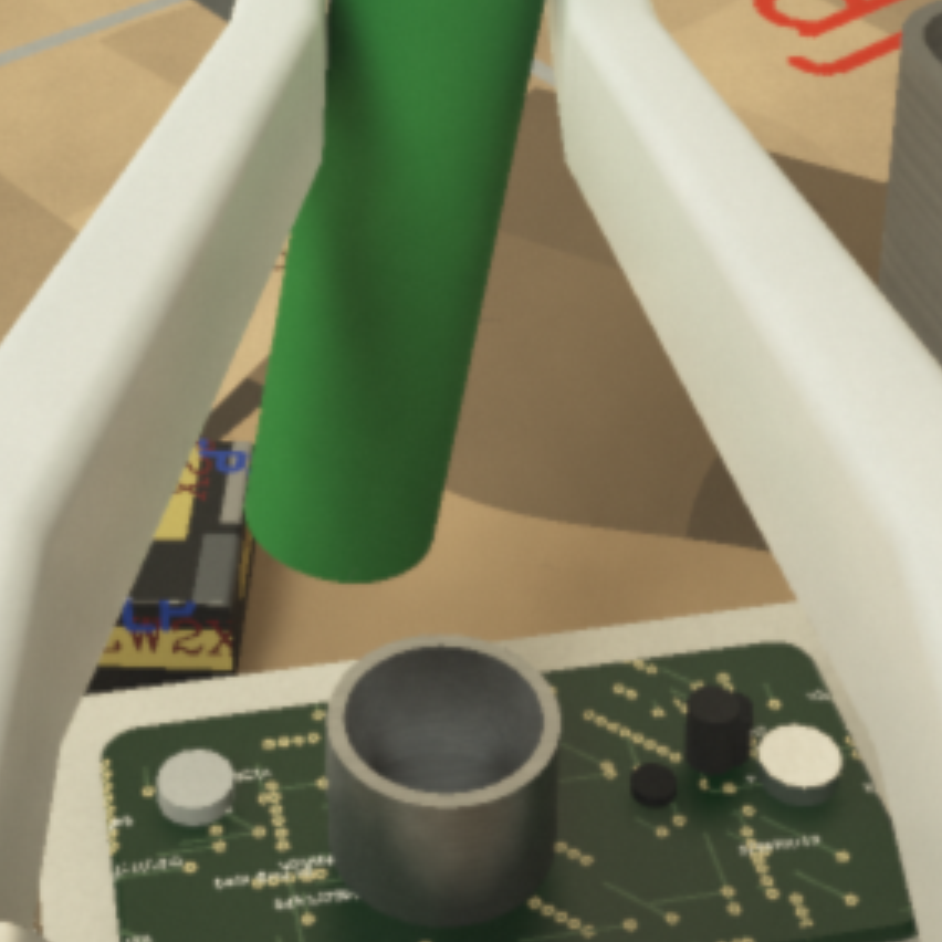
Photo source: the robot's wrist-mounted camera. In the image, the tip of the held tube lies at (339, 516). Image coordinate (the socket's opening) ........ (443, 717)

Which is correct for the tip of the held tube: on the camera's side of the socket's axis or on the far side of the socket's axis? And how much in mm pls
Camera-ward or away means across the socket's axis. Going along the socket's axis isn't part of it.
Camera's side, 5.0 mm
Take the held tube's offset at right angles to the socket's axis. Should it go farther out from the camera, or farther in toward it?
Farther out from the camera, 5.0 mm.
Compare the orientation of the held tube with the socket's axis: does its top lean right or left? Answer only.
Right
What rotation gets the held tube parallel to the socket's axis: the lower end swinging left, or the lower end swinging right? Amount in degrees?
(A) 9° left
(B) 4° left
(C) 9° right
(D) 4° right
C
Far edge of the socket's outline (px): (442, 645)
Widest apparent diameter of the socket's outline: 199 px
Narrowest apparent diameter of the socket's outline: 147 px
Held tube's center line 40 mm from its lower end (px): (416, 107)
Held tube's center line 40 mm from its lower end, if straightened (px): (336, 103)
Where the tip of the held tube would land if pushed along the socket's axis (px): (341, 758)
